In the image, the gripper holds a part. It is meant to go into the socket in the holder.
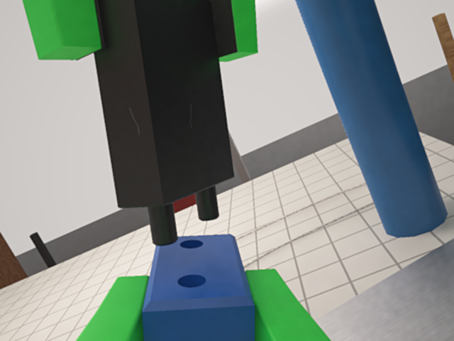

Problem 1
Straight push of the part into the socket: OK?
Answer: No. Swing the part's tail end 5.8° to the right and 7.3° toward the viewer, pivoting on its tip. Twist it 28.3° anticlockwise, as seen from its tail end. Then guide it straight in.

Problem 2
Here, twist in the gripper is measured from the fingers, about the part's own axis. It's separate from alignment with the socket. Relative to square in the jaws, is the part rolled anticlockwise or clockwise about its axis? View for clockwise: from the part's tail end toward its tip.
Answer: anticlockwise
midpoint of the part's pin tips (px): (189, 229)
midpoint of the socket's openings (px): (191, 260)
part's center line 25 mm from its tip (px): (177, 143)
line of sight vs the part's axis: 77.4°
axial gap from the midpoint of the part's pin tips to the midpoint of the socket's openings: 9.4 mm
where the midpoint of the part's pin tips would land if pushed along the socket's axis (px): (190, 260)
